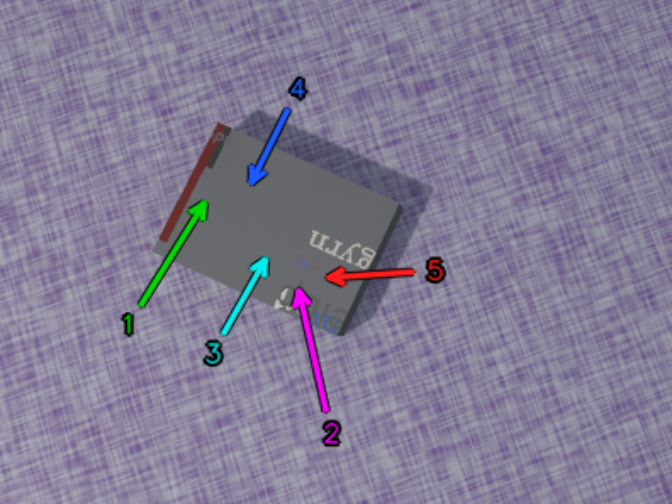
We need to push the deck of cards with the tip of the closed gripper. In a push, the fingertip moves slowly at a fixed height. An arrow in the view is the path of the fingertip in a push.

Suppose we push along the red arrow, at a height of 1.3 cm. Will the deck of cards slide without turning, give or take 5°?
No
